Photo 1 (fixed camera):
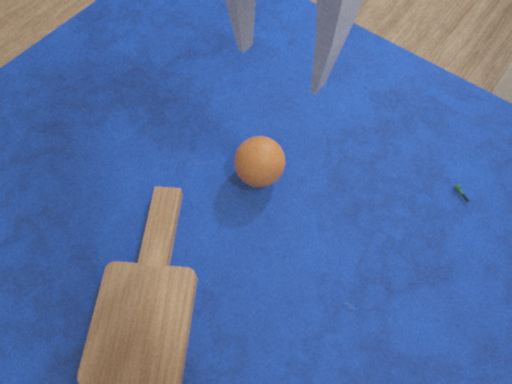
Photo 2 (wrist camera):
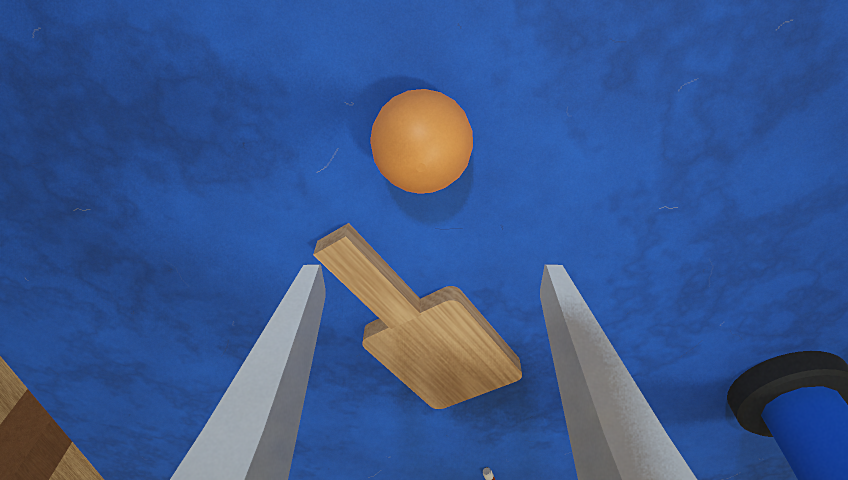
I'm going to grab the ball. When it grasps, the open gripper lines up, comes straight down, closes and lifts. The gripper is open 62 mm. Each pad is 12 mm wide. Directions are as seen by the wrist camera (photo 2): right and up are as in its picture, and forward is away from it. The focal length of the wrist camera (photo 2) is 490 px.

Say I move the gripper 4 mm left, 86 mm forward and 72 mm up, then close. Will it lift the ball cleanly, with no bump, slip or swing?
No.
